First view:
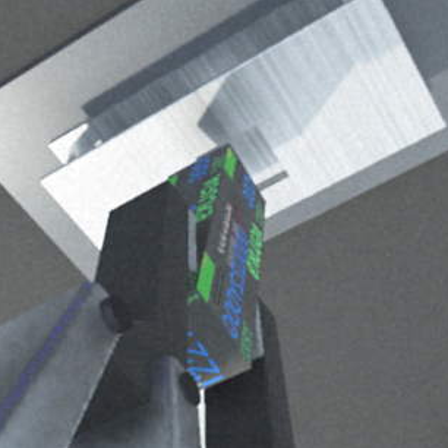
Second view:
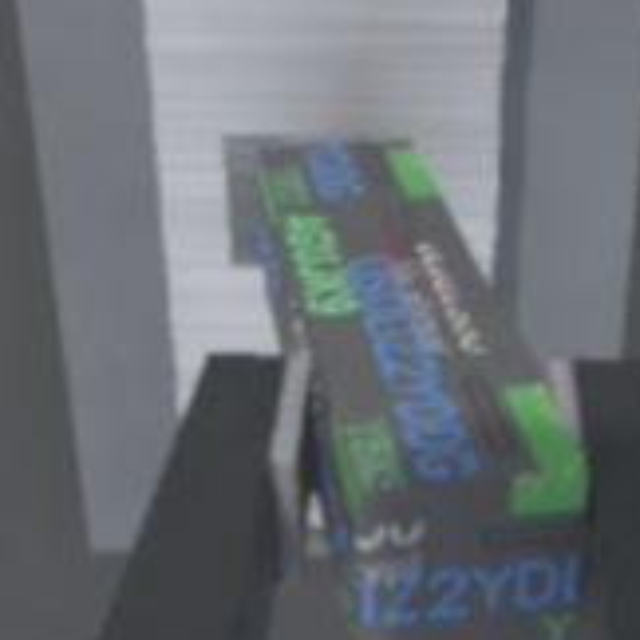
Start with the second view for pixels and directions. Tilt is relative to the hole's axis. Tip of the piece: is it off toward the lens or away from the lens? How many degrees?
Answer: Away from the lens, 3°
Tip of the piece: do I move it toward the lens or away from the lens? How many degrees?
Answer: Toward the lens, 3°
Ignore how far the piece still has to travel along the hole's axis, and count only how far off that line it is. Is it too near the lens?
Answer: Yes
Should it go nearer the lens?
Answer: No
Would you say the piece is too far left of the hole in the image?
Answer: No
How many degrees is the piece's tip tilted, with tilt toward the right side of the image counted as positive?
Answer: -12°
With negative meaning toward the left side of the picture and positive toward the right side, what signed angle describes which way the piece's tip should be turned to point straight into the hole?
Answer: +12°
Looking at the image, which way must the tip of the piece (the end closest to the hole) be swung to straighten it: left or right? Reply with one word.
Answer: right
